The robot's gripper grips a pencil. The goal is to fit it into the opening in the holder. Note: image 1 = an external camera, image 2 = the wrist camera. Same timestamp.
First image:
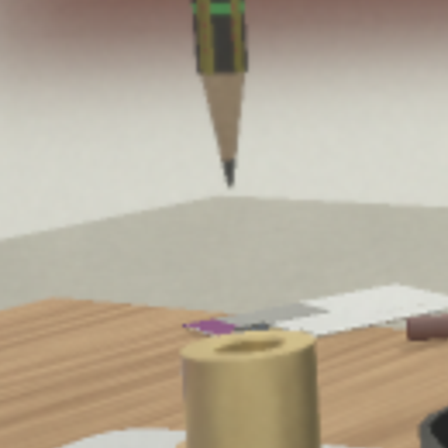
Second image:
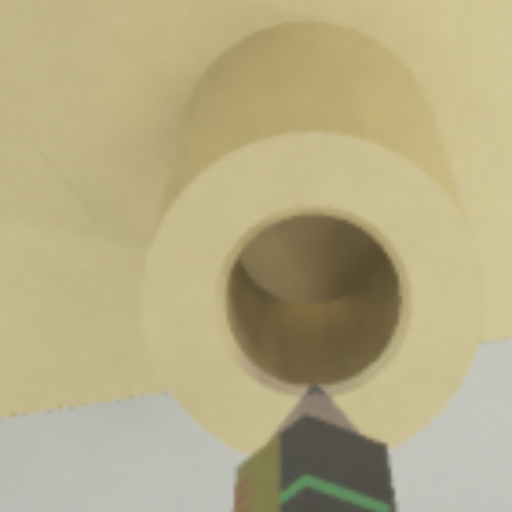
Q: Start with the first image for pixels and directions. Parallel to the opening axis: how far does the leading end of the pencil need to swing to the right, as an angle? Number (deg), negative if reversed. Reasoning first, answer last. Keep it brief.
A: Leading end at (230, 187)
20 mm back along its center line: (222, 70)
If it were straight, that would be at (223, 70)
The difference has a component of 0.5 px to the left
At about 6.2 px/mm, that's 0.5 / 6.2 = 0.1 mm
Its rear end leans asin(0.1 / 20) = 0° that way
So: 0
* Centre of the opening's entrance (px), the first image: (248, 344)
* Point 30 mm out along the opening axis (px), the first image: (237, 172)
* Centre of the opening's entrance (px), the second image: (313, 303)
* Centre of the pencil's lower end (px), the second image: (315, 393)
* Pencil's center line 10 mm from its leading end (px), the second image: (316, 442)
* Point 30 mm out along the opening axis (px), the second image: (317, 428)
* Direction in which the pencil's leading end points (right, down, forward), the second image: [-0.01, -0.31, 0.95]
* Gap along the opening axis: 27.6 mm
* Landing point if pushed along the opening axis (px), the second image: (311, 283)
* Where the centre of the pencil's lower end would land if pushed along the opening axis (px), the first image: (240, 345)
